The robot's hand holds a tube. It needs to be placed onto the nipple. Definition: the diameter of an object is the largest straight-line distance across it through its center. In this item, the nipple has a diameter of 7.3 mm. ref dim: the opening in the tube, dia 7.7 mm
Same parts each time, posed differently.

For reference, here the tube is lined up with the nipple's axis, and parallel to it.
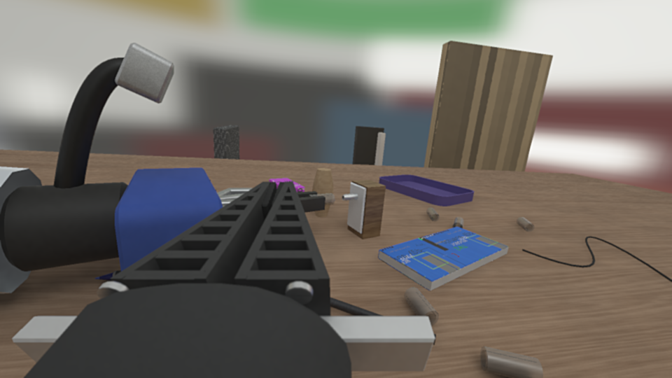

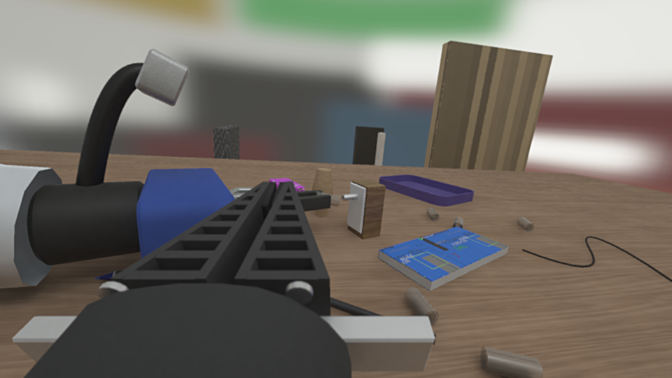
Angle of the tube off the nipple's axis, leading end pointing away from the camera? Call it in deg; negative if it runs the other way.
-10
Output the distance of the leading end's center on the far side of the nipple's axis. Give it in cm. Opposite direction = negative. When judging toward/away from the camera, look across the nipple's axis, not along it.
0.17
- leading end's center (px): [338, 201]
